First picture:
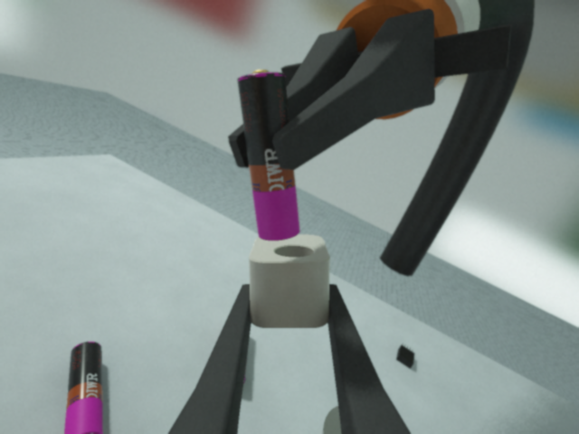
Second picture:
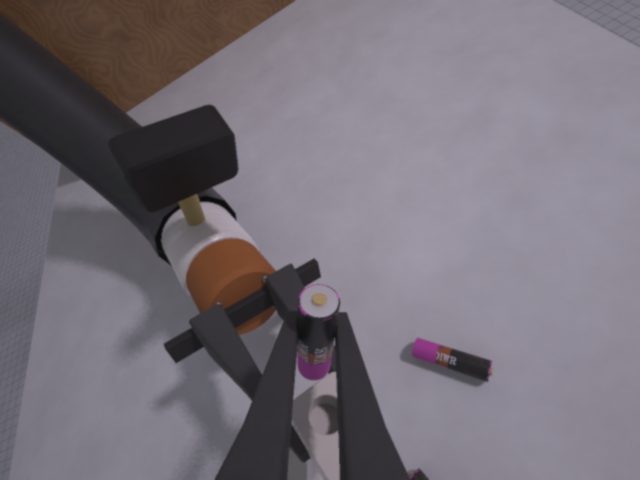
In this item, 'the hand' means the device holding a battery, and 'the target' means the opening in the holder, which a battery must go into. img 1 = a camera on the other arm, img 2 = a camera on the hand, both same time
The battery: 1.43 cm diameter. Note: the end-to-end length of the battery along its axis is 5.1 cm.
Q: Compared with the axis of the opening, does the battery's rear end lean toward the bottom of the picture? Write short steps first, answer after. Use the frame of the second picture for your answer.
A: Tip at (313, 364)
50 mm back along its center line: (319, 300)
If it were straight, that would be at (313, 317)
The difference has a component of 17.2 px toward the top of the picture
At about 2.77 px/mm, that's 17.2 / 2.77 = 6.2 mm
Its rear end leans asin(6.2 / 50) = 7° that way, so its tip points toward the bottom of the picture
Final answer: no

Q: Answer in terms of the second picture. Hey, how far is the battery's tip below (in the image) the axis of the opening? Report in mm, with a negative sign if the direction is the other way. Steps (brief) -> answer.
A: Tip at (313, 364), opening at (326, 414)
Gap along the axis ≈ 11.5 mm
Pushed straight in, it lands at (313, 372)
Its miss has a component of 41.5 px toward the top of the picture
Scale that way ≈ 2.35 px/mm
Offset = 41.5 / 2.35 = 17.7 mm
Final answer: -17.7

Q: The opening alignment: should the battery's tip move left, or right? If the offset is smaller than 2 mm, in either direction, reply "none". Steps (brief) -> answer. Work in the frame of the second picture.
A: Tip at (313, 364), opening at (326, 414)
Gap along the axis ≈ 11.5 mm
Pushed straight in, it lands at (313, 372)
Its miss has a component of 12.8 px left
Scale that way ≈ 2.22 px/mm
Offset = 12.8 / 2.22 = 5.8 mm
Final answer: right

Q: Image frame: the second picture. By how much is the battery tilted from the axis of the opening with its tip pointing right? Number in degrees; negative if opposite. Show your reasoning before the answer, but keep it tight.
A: Tip at (313, 364)
50 mm back along its center line: (319, 300)
If it were straight, that would be at (313, 317)
The difference has a component of 5.4 px right
At about 3.02 px/mm, that's 5.4 / 3.02 = 1.8 mm
Its rear end leans asin(1.8 / 50) = 2° that way, so its tip points left
Final answer: -2
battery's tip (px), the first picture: (279, 234)
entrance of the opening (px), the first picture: (294, 250)
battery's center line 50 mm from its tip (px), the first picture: (261, 75)
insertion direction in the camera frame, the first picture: [0.00, 0.98, 0.20]
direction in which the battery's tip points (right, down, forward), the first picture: [0.10, 0.95, 0.28]
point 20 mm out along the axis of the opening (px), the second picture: (328, 403)
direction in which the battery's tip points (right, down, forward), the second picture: [-0.05, 0.69, 0.73]
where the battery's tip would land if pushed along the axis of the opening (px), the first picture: (279, 266)
